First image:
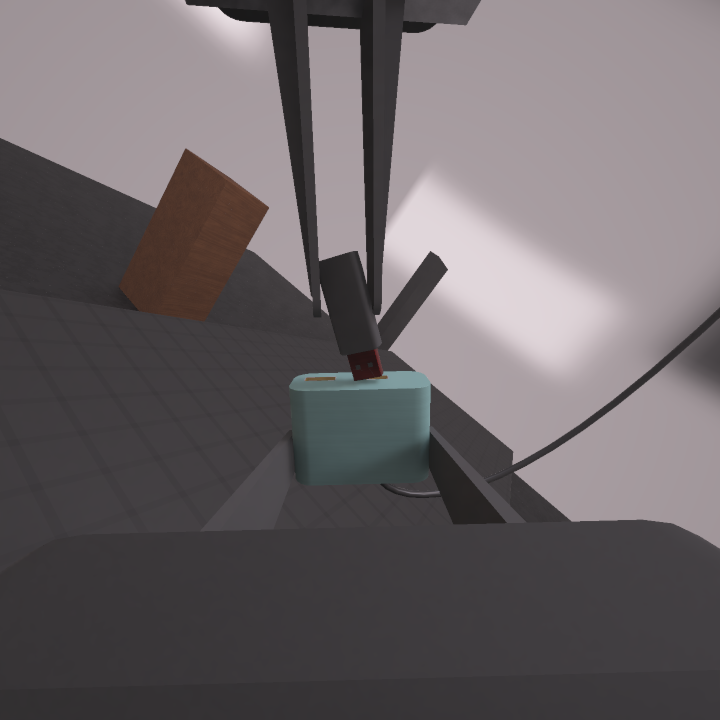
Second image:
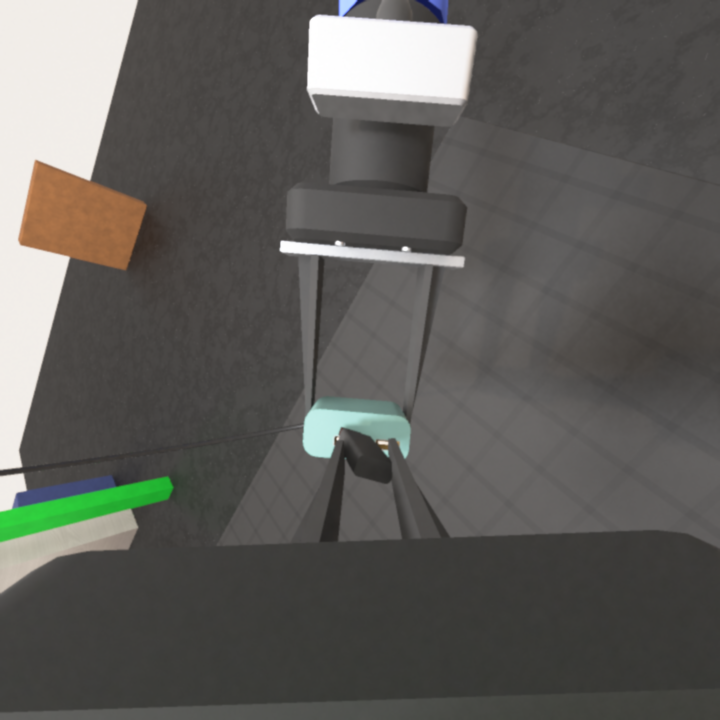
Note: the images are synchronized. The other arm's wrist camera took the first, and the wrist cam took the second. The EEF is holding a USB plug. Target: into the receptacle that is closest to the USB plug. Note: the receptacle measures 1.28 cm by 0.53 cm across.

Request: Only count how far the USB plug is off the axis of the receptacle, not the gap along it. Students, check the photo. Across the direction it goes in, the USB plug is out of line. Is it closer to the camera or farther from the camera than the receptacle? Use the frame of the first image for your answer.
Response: Closer

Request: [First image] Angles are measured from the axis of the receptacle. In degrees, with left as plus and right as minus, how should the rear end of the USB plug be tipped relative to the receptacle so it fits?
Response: -13°

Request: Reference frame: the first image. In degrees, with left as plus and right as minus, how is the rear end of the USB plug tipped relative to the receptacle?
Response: +13°

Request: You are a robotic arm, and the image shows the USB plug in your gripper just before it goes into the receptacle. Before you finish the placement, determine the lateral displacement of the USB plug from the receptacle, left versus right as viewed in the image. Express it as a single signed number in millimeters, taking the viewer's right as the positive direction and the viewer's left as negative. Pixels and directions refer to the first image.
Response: -1.6 mm

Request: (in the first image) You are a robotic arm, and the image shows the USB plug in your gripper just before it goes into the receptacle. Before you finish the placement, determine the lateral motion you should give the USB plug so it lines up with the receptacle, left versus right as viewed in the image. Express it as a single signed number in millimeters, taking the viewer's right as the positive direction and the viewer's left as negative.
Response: +1.6 mm

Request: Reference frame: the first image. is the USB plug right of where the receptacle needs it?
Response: no
